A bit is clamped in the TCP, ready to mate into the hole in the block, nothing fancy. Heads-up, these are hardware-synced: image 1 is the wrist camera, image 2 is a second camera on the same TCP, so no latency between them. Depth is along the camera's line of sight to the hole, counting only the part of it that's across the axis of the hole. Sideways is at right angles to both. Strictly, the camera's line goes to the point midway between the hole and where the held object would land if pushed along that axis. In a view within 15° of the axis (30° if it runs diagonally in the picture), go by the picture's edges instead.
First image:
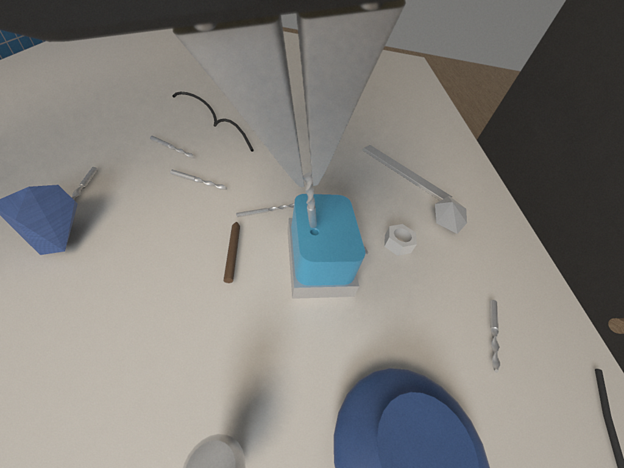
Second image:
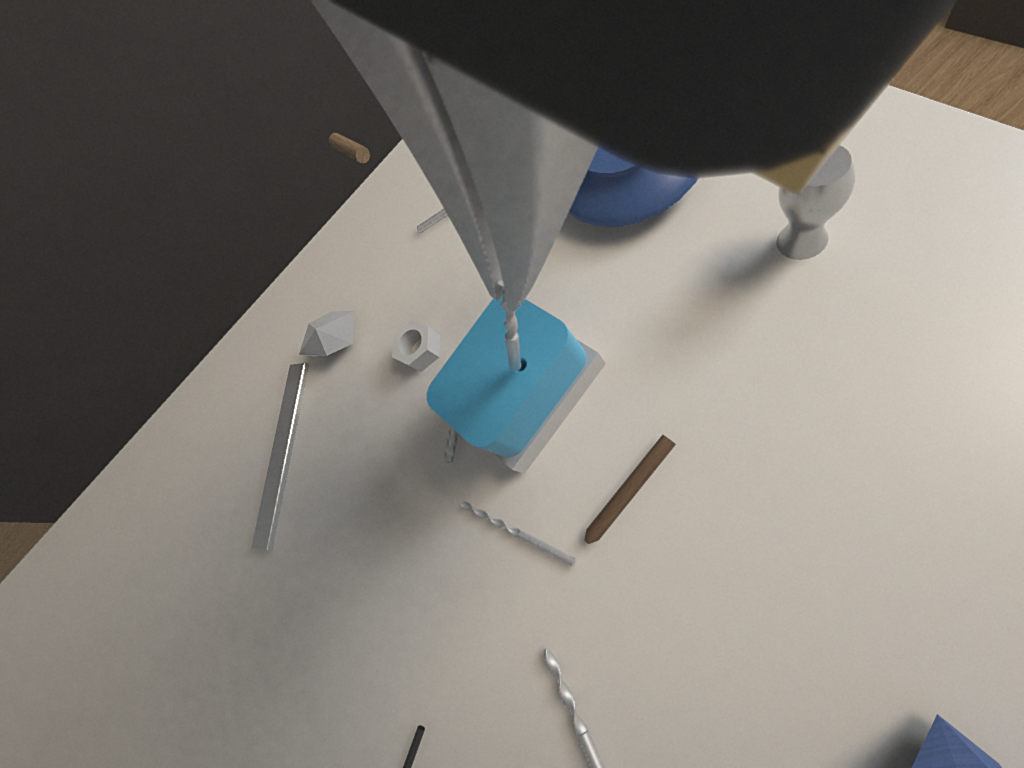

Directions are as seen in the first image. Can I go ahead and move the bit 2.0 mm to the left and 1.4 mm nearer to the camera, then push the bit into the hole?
Not yet. That move goes the wrong way. Tilt the bit's rear end 8° to the right and 20° further from the camera, pivoting on its leading end. Move the bit 2.0 mm to the right and 1.4 mm nearer to the camera. Then slide it straight in.
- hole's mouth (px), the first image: (314, 231)
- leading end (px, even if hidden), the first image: (313, 224)
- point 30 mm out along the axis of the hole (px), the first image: (321, 200)
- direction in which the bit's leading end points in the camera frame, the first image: [0.05, 0.39, 0.92]
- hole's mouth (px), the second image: (519, 364)
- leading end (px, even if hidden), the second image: (515, 366)
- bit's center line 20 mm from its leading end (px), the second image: (512, 344)
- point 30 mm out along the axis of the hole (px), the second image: (489, 339)
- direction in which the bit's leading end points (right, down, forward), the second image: [0.05, 0.39, 0.92]
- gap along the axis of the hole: 5.2 mm
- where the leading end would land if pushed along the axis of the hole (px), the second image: (519, 370)
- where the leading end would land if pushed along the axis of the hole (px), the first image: (312, 229)
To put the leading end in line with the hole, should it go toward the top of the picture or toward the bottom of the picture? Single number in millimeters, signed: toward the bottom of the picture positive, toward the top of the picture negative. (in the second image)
-1.8
